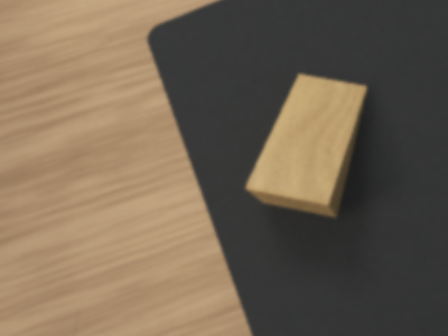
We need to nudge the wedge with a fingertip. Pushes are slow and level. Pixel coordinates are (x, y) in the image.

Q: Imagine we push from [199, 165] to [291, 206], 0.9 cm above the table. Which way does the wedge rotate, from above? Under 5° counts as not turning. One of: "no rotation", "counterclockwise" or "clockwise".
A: counterclockwise
